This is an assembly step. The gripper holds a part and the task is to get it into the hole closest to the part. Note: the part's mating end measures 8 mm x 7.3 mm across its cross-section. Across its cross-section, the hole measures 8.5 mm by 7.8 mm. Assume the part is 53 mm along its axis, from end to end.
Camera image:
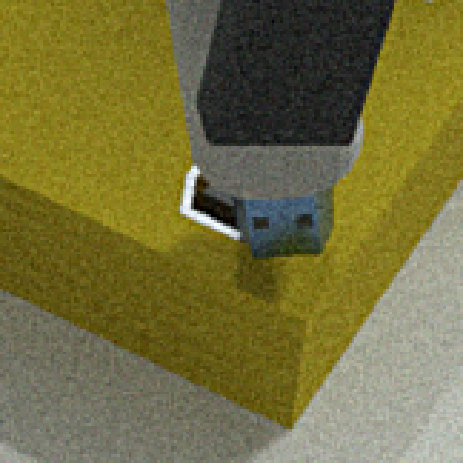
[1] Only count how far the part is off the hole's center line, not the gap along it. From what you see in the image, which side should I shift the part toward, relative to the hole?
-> The left
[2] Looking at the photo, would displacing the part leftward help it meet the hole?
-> Yes
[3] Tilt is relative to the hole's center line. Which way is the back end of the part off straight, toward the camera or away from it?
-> Toward the camera, by 8°.
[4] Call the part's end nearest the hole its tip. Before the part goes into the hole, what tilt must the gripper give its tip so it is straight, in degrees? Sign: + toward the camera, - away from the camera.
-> +8°
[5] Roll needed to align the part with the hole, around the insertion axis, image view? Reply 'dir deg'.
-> cw 29
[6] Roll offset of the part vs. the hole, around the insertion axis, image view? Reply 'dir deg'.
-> ccw 29
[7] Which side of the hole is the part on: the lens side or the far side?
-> the lens side
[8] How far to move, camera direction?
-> 4.7 mm away from the camera.
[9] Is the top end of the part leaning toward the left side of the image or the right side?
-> Left side
